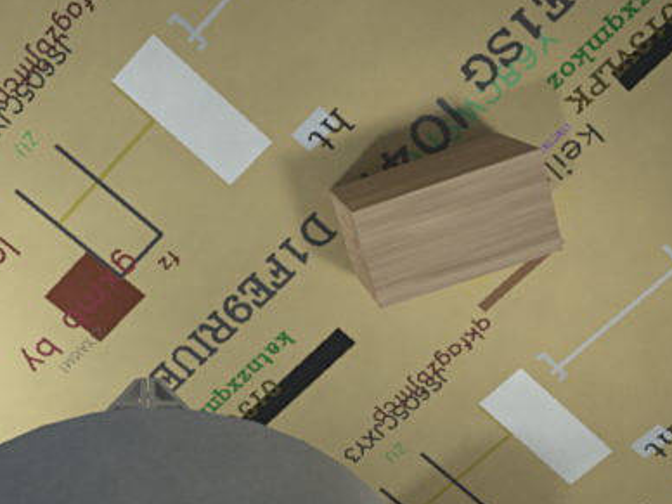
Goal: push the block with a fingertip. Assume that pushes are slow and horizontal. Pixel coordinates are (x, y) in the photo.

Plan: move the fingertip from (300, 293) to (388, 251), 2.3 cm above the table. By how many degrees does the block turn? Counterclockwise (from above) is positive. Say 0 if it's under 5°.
0

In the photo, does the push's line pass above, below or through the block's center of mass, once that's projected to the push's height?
Through it

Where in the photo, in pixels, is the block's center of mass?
(440, 218)

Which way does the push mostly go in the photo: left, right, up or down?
right
